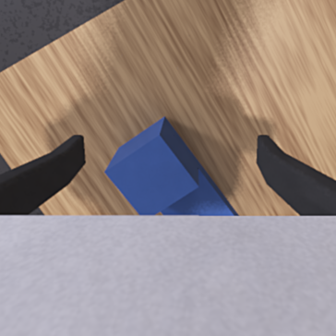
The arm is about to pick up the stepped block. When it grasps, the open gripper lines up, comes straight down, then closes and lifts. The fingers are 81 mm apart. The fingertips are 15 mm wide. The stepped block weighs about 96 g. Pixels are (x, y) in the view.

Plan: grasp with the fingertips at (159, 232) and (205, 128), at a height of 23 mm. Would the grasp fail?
Yes
